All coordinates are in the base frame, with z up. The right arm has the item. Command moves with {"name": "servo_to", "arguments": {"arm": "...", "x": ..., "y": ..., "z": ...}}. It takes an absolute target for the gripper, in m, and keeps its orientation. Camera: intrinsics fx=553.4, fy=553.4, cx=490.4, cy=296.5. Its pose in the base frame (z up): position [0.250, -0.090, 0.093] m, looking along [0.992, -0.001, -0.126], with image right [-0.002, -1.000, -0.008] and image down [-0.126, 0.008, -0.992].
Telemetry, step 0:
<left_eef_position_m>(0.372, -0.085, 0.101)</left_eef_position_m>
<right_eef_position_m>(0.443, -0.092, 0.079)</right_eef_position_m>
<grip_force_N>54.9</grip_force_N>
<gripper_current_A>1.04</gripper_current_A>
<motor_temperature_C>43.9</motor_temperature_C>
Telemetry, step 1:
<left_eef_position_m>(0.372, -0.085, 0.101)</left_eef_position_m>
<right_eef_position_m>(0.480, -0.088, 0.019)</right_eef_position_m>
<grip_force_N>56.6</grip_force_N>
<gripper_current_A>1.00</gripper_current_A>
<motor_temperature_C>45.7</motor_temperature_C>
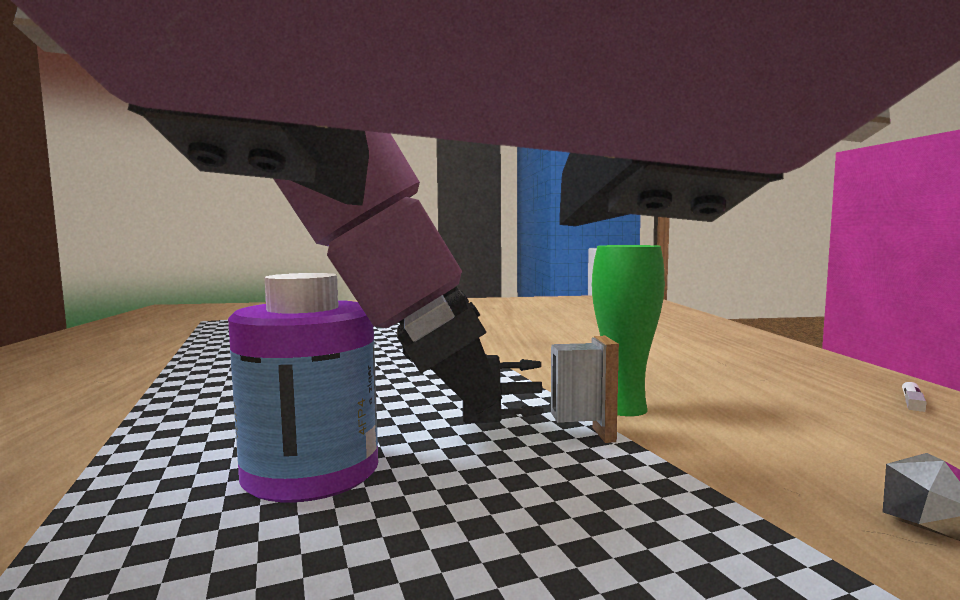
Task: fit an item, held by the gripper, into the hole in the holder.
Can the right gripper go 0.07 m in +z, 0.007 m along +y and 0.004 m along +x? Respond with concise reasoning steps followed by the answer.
Now at (0.480, -0.088, 0.019)
Move by (0.004, 0.007, 0.070)
x: 0.480 + 0.004 = 0.484
y: -0.088 + 0.007 = -0.081
z: 0.019 + 0.070 = 0.089
=> {"name": "servo_to", "arguments": {"arm": "right", "x": 0.484, "y": -0.081, "z": 0.089}}

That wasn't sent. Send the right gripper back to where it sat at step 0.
{"name": "servo_to", "arguments": {"arm": "right", "x": 0.443, "y": -0.092, "z": 0.079}}
